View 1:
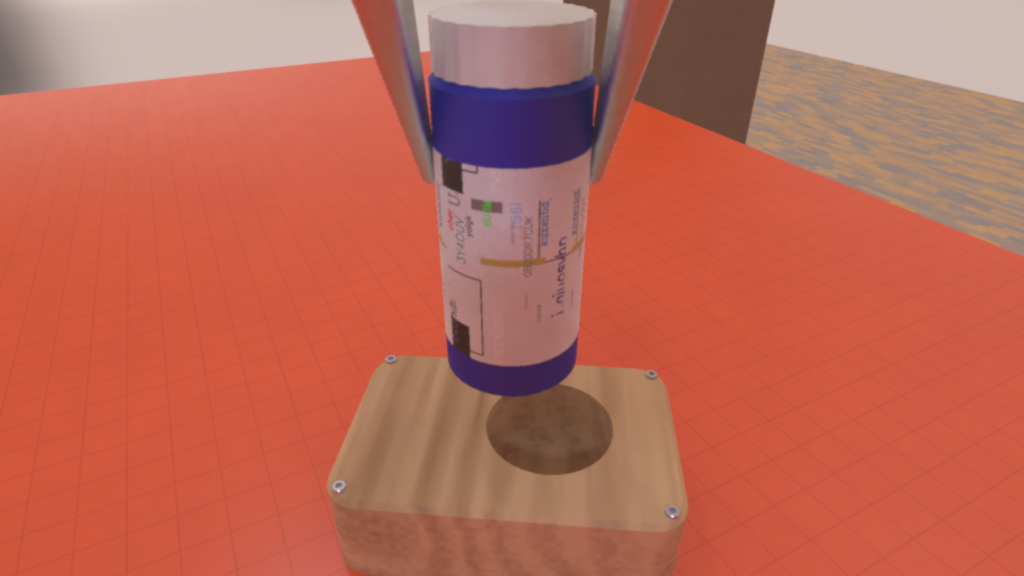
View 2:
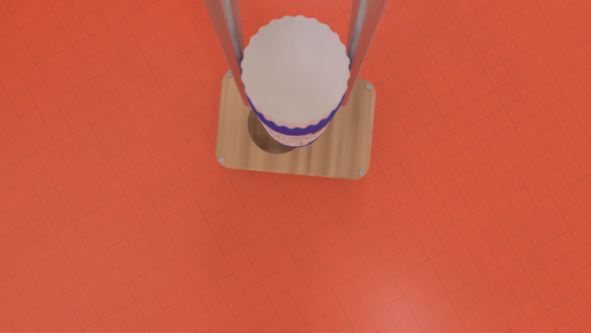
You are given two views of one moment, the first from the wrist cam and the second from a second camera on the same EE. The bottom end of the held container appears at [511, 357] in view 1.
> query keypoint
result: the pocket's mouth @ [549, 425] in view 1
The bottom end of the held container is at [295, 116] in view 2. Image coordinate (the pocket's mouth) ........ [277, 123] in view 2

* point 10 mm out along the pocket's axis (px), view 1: [550, 402]
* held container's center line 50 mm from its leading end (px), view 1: [511, 208]
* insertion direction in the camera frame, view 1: [0.00, 0.85, 0.53]
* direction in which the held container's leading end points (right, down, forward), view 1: [0.00, 0.85, 0.53]
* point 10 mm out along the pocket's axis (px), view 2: [276, 121]
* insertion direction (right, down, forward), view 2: [0.00, 0.02, 1.00]
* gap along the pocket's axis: 29.1 mm
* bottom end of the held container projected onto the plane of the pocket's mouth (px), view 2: [295, 122]
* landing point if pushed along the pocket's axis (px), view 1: [511, 426]

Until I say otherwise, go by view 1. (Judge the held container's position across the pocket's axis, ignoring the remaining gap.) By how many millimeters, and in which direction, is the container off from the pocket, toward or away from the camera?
1.2 mm toward the camera

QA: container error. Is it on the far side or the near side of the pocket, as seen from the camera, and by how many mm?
Near side, 1.2 mm

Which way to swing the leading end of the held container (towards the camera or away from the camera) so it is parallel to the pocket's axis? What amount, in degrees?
0°
